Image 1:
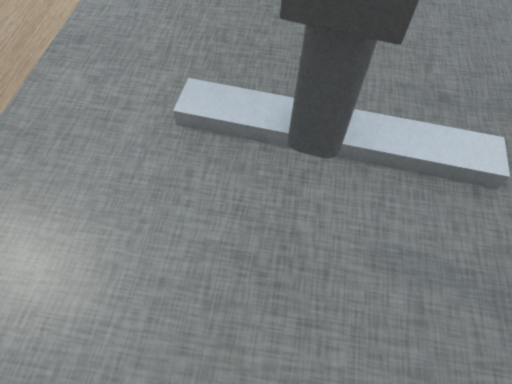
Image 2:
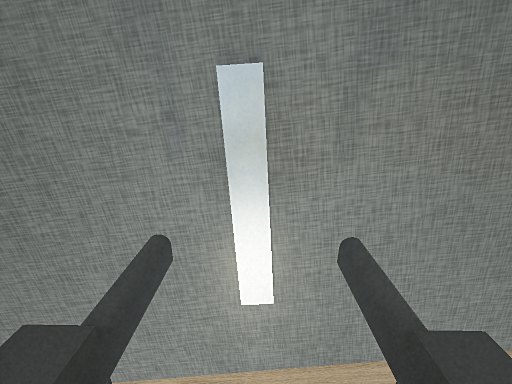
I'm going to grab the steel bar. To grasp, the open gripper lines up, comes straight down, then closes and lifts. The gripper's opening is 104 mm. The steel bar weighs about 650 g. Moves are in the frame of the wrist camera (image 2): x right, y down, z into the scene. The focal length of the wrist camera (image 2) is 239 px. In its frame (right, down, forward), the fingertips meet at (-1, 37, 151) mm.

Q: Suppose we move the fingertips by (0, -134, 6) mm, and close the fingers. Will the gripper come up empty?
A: Yes.

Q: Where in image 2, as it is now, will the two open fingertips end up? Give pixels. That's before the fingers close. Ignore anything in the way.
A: (176, 43) and (334, 45)

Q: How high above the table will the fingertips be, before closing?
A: 9 mm

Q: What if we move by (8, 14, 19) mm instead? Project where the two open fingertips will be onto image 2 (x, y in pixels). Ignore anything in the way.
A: (193, 263) and (339, 265)

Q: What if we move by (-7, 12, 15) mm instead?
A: (169, 261) and (319, 263)
